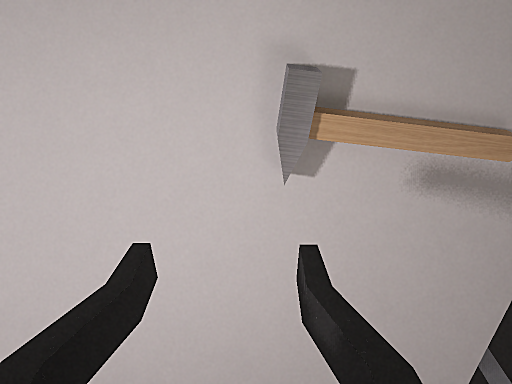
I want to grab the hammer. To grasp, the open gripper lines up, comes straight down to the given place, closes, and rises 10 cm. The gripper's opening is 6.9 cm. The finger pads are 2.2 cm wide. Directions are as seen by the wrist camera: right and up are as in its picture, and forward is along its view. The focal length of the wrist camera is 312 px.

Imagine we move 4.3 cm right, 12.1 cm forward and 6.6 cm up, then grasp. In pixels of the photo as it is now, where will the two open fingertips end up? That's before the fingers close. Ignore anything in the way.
(249, 154) and (328, 155)

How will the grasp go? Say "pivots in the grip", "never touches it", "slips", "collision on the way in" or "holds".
holds

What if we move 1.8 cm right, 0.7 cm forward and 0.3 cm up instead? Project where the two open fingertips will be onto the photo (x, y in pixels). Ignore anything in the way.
(194, 251) and (332, 252)

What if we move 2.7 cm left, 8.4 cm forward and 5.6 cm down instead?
(154, 310) and (246, 312)

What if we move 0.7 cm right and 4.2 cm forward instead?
(187, 246) and (300, 247)

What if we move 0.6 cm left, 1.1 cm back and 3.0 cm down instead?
(134, 334) and (288, 336)

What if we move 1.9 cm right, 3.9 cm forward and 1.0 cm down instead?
(206, 262) and (319, 263)

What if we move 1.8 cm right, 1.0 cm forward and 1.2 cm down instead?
(194, 279) and (329, 281)

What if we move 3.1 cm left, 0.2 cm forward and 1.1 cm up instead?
(92, 237) and (234, 239)

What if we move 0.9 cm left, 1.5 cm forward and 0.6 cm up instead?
(146, 243) and (277, 245)
